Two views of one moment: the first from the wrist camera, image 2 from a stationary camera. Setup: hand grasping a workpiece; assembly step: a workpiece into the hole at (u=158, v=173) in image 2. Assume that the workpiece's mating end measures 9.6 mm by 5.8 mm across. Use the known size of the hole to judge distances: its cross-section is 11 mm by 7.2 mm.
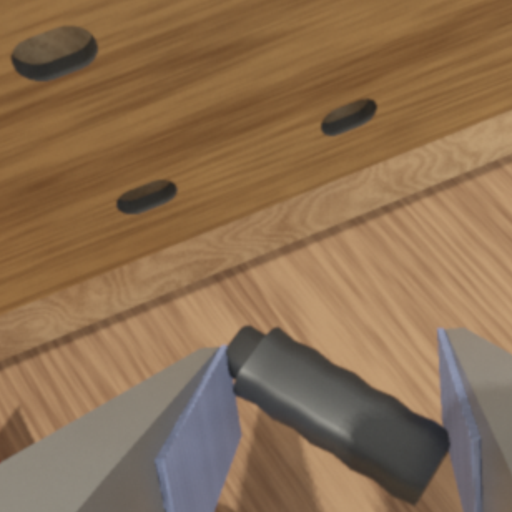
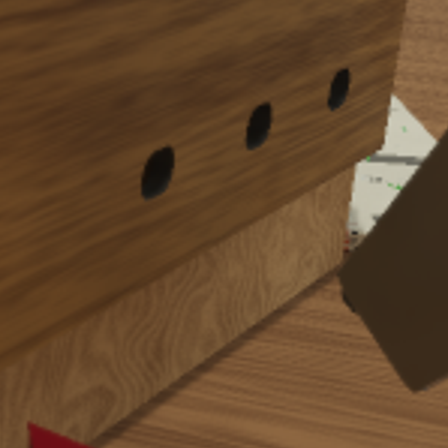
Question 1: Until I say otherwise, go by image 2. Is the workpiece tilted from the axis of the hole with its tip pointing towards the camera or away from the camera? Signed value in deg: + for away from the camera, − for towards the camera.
-33

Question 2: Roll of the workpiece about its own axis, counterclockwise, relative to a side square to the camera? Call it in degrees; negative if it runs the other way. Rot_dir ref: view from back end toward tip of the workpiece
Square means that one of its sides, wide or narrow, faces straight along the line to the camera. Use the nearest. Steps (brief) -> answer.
Across its tip, its midline runs from x=348, y=307 to x=355, y=268
Square to the camera, that would run from x=350, y=308 to x=352, y=267
So it's rolled about 19° counterclockwise
=> 19

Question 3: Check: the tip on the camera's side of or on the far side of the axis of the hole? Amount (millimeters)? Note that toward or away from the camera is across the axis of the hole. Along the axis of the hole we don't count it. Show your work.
Image 2: tip at x=351, y=288, hole at x=158, y=173
Image 1: tip at x=234, y=346, hole at x=147, y=197
Let g be the gap along the axis, d the offset away from image 2's camera, and s the offset downward in image 2
s ≈ 9.7 mm
In image 2 it looks 28.1 mm out along the axis: 0.93 g + 0.37 d - 0.01 s = 28.1
In image 1 it looks 5.4 mm across the axis (right is positive): 0.99 d - 0.16 s = 5.4
Solving: g = 27.5 mm, d = 7.0 mm
=> far side, 7.0 mm

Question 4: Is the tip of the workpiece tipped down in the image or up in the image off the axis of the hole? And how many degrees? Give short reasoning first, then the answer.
Tip at x=351, y=288
10 mm back along its center line: x=427, y=293
If it were straight, that would be at x=428, y=306
The difference has a component of 11.9 px up in the image
At about 7.54 px/mm, that's 11.9 / 7.54 = 1.6 mm
Its back end leans asin(1.6 / 10) = 9° that way, so its tip points down in the image
=> down, 9°
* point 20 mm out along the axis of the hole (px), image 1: x=181, y=292
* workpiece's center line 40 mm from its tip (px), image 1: x=430, y=469
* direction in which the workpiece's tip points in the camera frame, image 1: [-0.83, -0.49, 0.25]
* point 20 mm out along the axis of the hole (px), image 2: x=298, y=202
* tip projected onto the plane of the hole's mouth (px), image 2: x=160, y=243
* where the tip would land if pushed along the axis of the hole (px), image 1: x=186, y=222

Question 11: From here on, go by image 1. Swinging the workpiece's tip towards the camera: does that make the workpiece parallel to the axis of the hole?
yes

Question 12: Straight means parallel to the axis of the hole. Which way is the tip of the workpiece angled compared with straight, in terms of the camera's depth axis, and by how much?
Away from the camera, 4°
